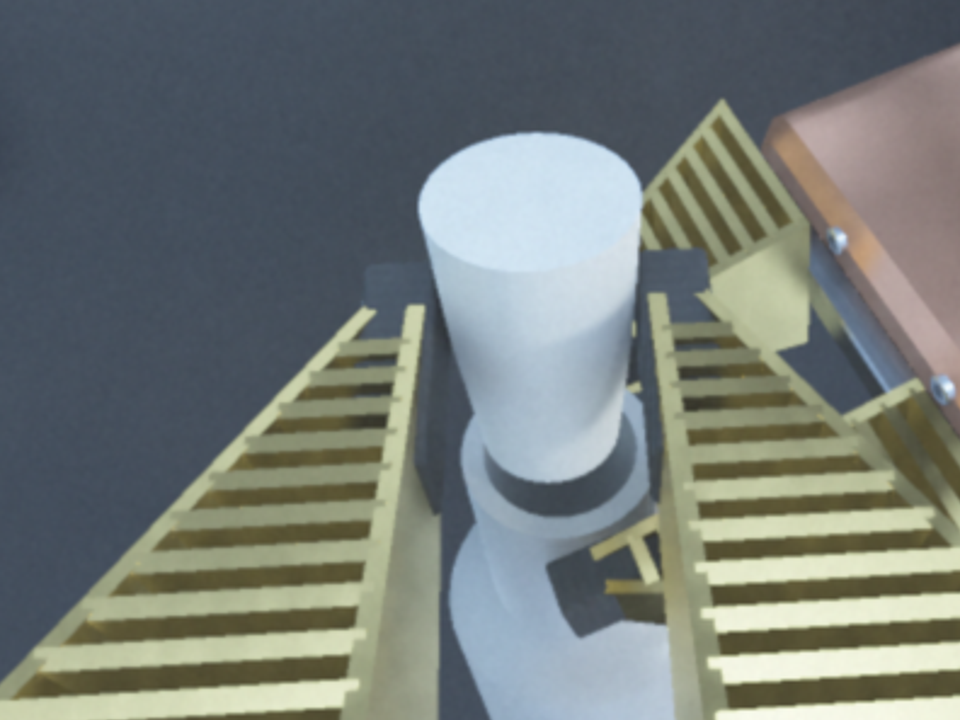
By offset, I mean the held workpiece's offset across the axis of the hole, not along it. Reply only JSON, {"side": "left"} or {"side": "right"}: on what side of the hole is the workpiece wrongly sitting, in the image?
{"side": "left"}
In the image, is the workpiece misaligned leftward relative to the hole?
Yes
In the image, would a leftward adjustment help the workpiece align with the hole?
No
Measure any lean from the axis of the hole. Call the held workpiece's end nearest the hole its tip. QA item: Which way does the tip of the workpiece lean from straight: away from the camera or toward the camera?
The tip leans 6° toward the camera.
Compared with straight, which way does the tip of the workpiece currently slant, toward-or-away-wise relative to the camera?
Toward the camera
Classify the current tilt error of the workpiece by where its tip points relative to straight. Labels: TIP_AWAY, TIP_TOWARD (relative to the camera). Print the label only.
TIP_TOWARD
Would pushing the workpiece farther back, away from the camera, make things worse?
No
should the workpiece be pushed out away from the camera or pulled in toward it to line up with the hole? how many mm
pushed out away from the camera, 1.7 mm
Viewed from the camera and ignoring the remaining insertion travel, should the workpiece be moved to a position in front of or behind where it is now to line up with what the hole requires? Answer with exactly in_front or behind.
behind
